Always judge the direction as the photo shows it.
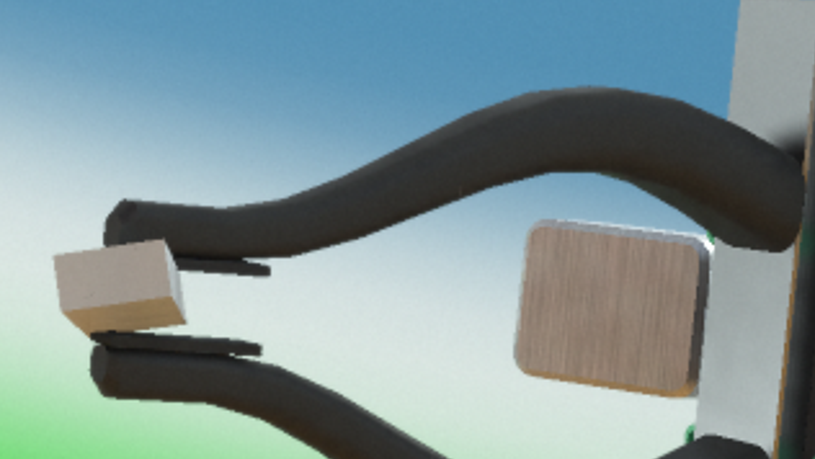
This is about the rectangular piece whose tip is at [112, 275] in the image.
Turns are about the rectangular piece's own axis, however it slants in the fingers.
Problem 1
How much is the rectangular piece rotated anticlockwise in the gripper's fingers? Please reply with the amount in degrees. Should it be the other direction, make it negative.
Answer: 14.5
